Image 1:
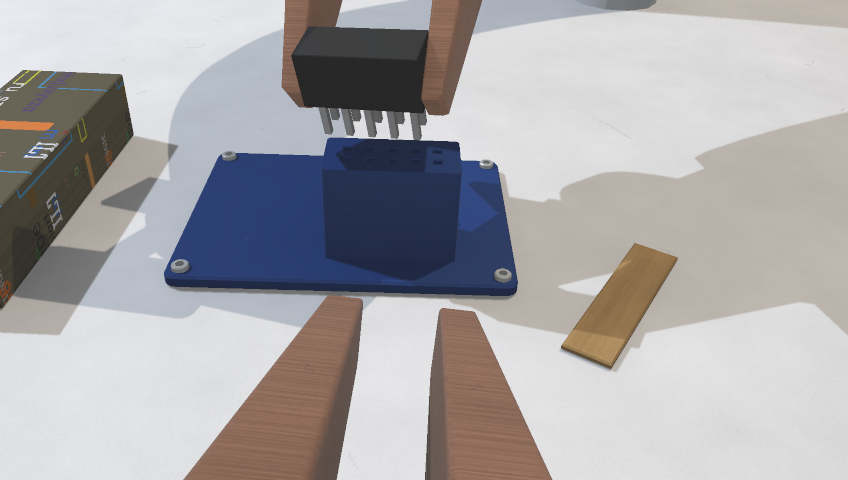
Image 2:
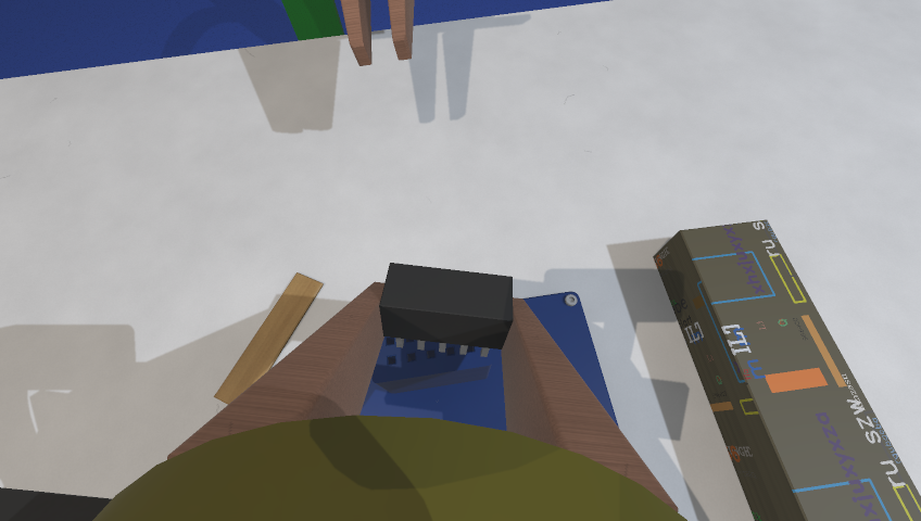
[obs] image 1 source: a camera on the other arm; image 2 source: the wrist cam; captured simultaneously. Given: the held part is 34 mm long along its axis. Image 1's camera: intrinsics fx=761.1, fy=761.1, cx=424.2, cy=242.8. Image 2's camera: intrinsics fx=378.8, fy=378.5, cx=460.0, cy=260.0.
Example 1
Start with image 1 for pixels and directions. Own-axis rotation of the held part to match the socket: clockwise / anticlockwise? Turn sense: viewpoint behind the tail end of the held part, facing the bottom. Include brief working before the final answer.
Across its bottom, its midline runs from (329, 124) to (423, 130)
Matched to the socket, that would run from (327, 132) to (424, 123)
So it's rolled about 13° clockwise
Answer: anticlockwise
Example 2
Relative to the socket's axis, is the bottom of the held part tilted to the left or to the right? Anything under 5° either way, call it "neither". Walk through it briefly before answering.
Bottom at (375, 127)
30 mm back along its center line: (362, 53)
If it were straight, that would be at (376, 44)
The difference has a component of 13.6 px to the left
At about 3.1 px/mm, that's 13.6 / 3.1 = 4.4 mm
Its tail end leans asin(4.4 / 30) = 8° that way, so its bottom points to the right
Answer: right
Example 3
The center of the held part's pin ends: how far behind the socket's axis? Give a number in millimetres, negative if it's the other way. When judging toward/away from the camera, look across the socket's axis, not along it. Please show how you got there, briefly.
Image 1: bottom at (375, 127), socket at (392, 154)
Image 2: bottom at (443, 339), socket at (429, 344)
Let g be the gap along the axis, d the offset away from image 1's camera, and s the offset to the right in image 1
s ≈ -6.0 mm
In image 1 it looks 9.3 mm out along the axis: 0.89 g + 0.46 d + 0.01 s = 9.3
In image 2 it looks -0.5 mm out along the axis: 0.24 g - 0.95 d + 0.21 s = -0.5
Solving: g = 9.7 mm, d = 1.6 mm
Answer: 1.6
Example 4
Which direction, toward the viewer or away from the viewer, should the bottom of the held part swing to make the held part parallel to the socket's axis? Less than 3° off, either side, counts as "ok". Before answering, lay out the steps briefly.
If it were straight, the held part would be seen about 64° from end-on
It's seen about 53° from end-on
Its tail end leans 64 - 53 = 11° toward the viewer, so its bottom points away from the viewer
Answer: toward
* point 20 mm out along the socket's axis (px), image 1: (393, 102)
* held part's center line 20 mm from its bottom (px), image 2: (446, 313)
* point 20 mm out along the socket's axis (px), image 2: (424, 331)
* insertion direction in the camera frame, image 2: [0.02, 0.43, 0.90]
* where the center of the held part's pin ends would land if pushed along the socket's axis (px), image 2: (444, 345)
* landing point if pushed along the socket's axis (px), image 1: (375, 152)
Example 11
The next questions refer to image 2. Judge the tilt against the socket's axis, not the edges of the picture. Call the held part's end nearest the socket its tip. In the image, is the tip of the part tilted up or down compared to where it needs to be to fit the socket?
down
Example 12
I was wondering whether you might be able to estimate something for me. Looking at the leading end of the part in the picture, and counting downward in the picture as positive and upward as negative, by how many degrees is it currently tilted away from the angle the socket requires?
+13°
